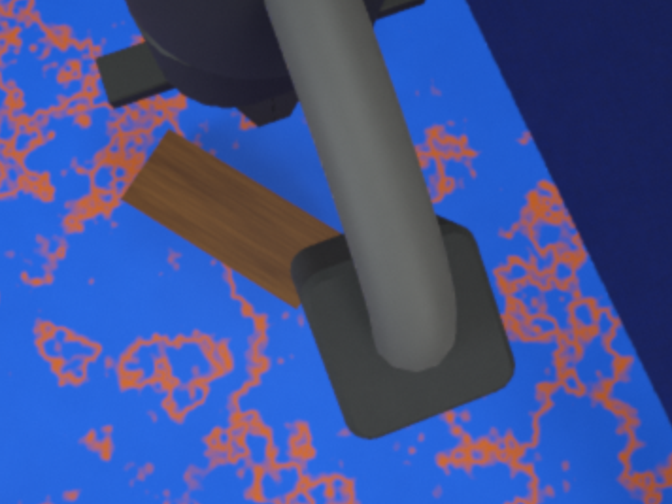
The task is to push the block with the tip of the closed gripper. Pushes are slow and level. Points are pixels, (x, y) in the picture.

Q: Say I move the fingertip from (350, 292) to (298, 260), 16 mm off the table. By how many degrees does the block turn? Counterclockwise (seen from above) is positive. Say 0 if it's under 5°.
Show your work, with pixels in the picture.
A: In the picture, it goes mostly left.
The center of mass is at (233, 220).
The push's line passes through the center of mass.
Pushing left, through the center of mass, slides it with almost no turn.
Answer: 0
